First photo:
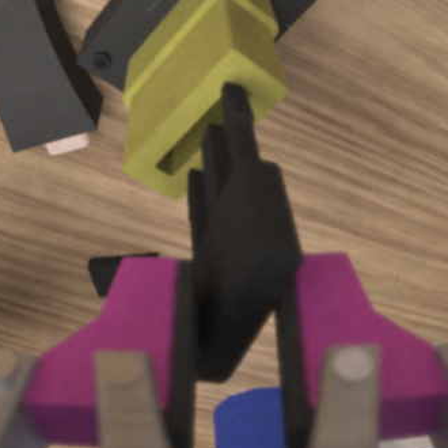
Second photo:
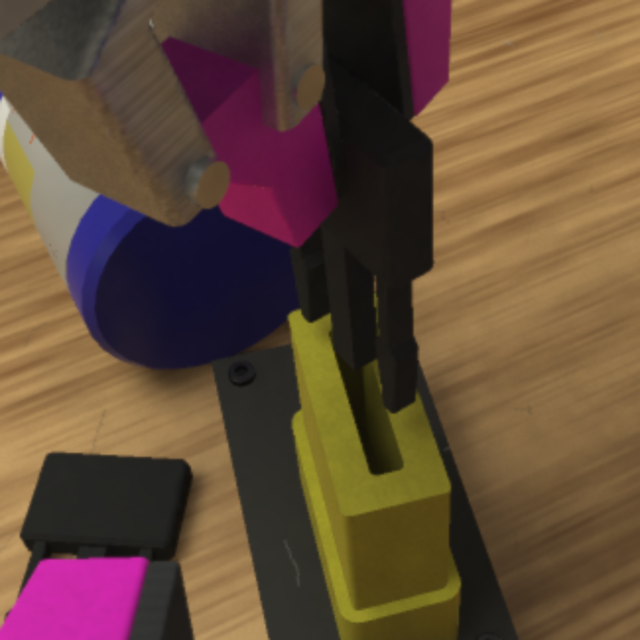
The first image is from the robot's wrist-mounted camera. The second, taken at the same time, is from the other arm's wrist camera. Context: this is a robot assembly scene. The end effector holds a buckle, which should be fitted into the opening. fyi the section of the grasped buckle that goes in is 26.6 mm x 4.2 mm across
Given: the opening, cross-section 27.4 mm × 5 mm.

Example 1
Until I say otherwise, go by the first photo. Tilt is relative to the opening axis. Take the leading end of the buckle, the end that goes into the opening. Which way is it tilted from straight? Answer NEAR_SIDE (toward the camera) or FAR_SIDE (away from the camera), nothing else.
FAR_SIDE
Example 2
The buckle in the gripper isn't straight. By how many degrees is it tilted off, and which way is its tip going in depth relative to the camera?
2°, tip away from the camera
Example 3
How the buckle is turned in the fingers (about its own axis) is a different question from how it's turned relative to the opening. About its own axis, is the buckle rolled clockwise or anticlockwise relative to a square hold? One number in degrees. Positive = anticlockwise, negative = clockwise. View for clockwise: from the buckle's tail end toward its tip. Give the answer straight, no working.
-21
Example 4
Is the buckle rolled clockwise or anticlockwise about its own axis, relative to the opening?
Anticlockwise
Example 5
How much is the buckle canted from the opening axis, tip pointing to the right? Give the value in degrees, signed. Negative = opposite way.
-1
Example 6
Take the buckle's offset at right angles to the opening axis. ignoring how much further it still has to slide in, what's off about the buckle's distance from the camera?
it's too close
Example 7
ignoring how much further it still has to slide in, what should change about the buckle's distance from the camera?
make it farther
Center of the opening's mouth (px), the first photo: (201, 131)
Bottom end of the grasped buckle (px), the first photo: (214, 133)
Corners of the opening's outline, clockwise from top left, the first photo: (235, 80), (254, 94), (171, 177), (153, 166)
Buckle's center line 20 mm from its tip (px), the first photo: (222, 198)
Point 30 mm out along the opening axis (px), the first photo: (207, 234)
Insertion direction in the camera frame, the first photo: [-0.06, -0.58, 0.81]
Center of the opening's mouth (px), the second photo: (364, 396)
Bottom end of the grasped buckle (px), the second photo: (356, 355)
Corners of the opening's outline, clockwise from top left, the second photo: (327, 330), (358, 323), (405, 468), (371, 477)
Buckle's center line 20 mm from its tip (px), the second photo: (348, 258)
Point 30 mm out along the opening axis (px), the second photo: (354, 256)
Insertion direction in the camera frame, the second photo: [0.01, 0.64, 0.77]
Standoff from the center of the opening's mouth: 5.0 mm
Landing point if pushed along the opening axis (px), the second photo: (358, 376)
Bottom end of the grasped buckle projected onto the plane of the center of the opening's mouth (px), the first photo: (213, 119)
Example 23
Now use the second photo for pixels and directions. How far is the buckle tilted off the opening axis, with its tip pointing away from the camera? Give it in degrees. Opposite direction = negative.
-2
